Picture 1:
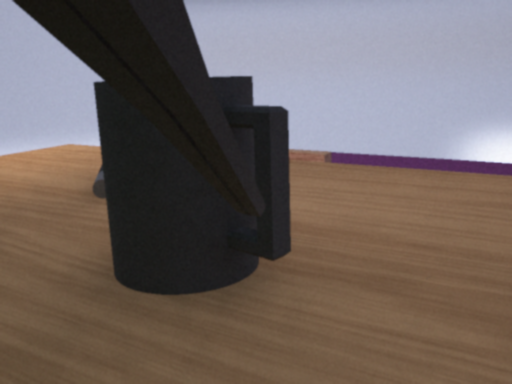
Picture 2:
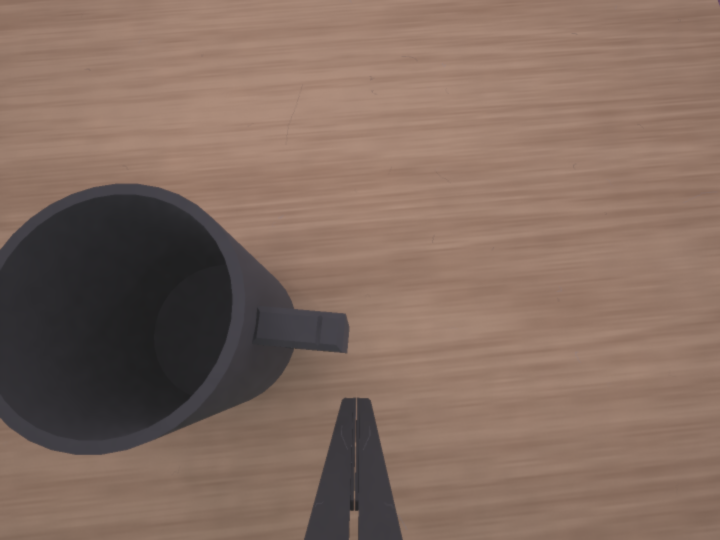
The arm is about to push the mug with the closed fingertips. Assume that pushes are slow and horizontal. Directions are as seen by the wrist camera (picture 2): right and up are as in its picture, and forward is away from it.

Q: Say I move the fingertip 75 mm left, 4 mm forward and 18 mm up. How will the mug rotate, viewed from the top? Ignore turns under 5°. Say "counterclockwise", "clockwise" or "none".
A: clockwise

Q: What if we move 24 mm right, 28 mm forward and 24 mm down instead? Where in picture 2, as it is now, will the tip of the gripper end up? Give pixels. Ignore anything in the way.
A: (409, 433)

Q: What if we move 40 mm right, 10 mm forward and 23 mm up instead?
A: (452, 337)

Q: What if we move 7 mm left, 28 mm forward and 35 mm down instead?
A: (342, 456)

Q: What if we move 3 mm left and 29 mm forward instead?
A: (351, 380)

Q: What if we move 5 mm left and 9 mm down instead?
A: (344, 426)

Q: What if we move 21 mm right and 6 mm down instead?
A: (410, 416)

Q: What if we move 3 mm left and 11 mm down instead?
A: (348, 430)
